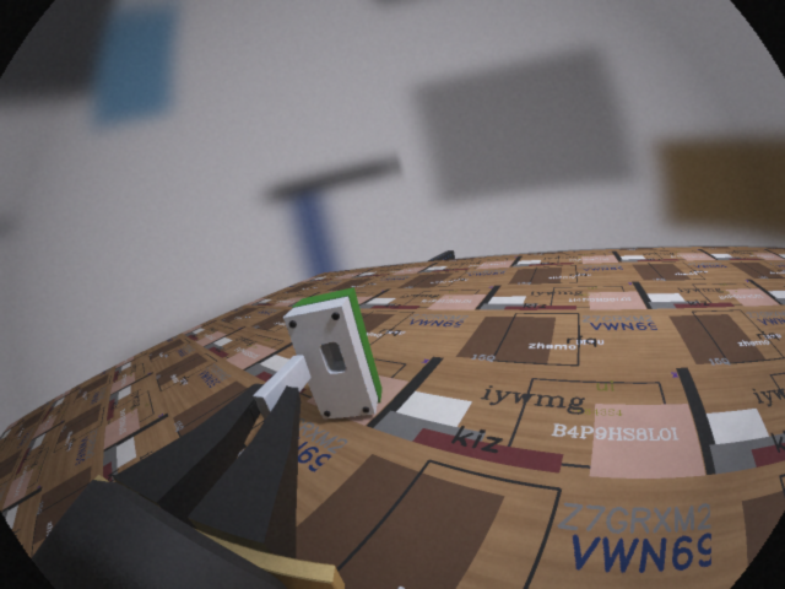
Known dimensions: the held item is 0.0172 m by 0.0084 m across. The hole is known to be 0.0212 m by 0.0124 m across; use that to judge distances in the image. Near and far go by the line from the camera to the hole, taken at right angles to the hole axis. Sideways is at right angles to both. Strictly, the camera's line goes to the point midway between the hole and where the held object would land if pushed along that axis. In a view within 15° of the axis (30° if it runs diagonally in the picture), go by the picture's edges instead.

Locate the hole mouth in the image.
[333, 358]
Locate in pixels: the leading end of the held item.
[302, 366]
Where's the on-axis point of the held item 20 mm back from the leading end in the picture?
[287, 383]
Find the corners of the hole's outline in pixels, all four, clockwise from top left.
[318, 345], [337, 342], [346, 371], [329, 373]
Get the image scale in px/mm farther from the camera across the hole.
1.3
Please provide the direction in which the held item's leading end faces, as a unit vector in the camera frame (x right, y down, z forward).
[0.20, -0.29, 0.94]
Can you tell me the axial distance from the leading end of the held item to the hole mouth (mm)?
4.4
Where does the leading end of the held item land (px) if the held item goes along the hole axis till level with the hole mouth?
[304, 363]
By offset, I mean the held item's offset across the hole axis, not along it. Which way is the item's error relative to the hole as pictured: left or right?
Left
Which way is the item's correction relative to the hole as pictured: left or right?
Right
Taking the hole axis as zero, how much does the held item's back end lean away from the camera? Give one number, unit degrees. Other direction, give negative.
+6
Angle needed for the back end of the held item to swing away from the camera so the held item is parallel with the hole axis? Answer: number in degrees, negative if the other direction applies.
-6
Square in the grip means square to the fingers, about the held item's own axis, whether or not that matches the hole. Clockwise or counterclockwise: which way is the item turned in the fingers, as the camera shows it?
counterclockwise
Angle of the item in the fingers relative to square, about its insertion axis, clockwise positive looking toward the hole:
-10°
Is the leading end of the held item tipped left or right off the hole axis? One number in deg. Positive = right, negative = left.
+7
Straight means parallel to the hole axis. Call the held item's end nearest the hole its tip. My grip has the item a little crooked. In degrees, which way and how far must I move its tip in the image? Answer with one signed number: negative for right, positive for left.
7°
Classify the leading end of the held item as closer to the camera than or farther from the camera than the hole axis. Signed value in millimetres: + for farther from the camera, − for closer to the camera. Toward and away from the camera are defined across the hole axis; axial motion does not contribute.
+14.9
